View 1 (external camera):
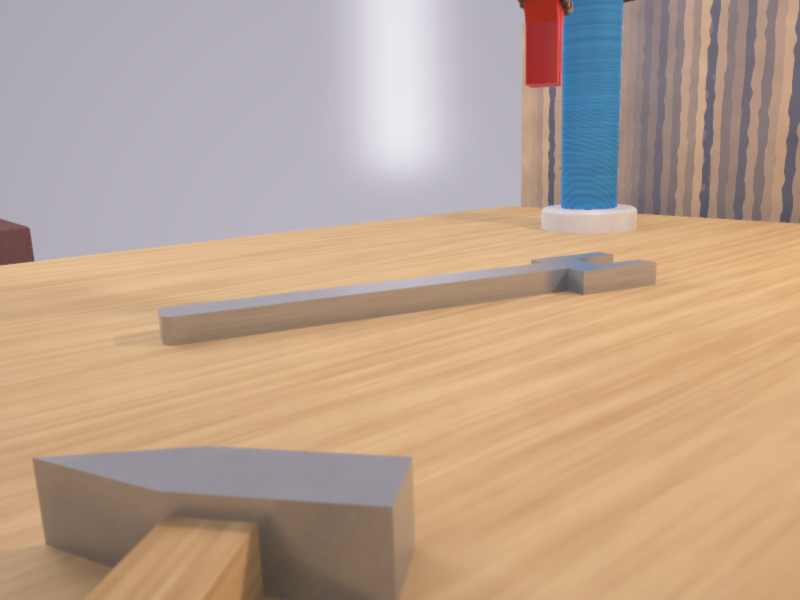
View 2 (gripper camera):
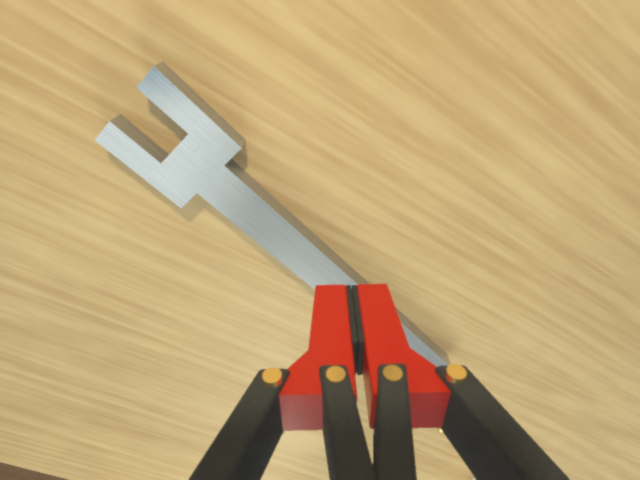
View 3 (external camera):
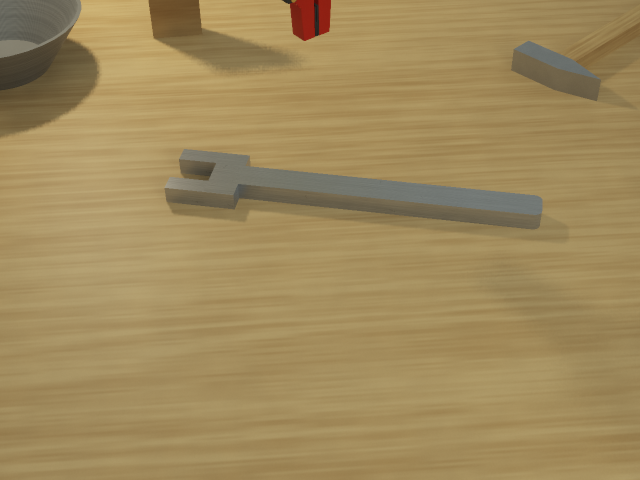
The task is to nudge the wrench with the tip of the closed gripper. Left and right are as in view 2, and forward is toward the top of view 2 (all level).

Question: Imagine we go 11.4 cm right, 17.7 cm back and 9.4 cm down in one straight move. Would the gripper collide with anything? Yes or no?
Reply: No
